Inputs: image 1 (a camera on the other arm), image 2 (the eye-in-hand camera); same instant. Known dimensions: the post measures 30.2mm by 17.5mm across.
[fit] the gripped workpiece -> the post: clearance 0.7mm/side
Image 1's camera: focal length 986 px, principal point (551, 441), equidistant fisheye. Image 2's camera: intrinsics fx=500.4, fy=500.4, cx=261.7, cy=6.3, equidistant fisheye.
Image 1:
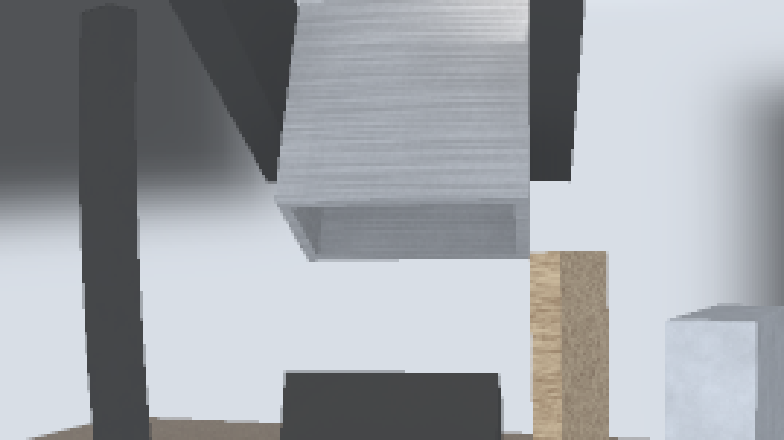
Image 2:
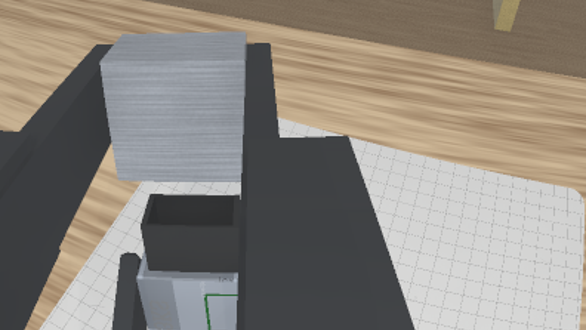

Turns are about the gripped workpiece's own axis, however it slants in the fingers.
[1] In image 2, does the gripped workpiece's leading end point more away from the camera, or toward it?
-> away
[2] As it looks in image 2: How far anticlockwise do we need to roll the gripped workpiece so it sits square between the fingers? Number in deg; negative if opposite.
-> 0
